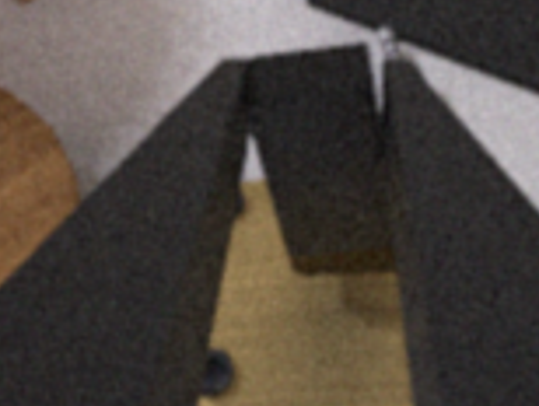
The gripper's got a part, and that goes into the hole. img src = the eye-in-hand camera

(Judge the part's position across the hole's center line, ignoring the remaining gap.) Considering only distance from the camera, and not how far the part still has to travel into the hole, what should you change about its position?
Move it farther from the camera
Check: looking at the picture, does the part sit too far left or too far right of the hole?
Too far left
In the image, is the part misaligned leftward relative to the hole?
Yes
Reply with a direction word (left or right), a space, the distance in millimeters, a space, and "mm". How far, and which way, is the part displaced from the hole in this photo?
left 1.8 mm
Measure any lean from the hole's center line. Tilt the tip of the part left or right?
Left
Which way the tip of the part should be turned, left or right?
It should be turned to the left.
